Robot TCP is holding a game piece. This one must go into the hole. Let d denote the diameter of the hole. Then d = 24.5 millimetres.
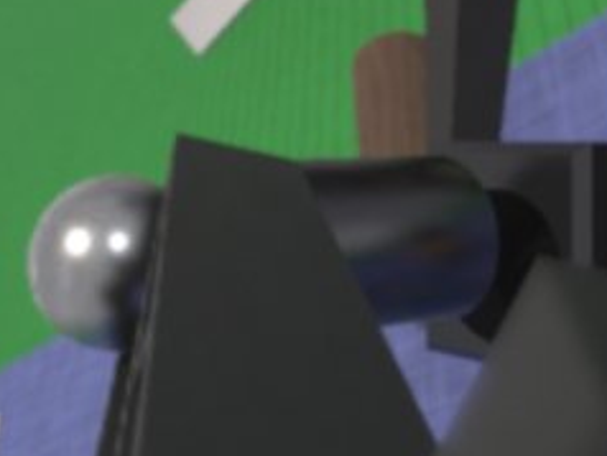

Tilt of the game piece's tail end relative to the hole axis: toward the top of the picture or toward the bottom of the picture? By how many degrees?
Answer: 1° down
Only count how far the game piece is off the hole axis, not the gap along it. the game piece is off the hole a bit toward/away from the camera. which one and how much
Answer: toward, 0.9 mm
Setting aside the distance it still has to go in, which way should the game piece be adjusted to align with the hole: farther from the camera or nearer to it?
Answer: Farther
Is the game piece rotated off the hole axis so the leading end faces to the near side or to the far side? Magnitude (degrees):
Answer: 4° to the near side
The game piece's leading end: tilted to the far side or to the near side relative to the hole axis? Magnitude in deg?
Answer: 4° to the near side
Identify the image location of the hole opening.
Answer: (497, 266)
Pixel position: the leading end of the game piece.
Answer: (441, 235)
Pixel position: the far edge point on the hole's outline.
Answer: (441, 270)
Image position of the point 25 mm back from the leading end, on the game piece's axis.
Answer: (301, 247)
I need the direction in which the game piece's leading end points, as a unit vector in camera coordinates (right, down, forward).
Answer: [0.86, -0.01, 0.51]
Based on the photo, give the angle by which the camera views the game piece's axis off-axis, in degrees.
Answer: 48
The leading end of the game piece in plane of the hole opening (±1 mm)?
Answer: no
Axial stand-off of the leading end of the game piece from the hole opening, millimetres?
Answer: 12.3 mm
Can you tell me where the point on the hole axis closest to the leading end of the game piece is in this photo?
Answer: (440, 272)
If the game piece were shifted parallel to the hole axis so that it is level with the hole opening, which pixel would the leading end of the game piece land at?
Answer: (498, 231)
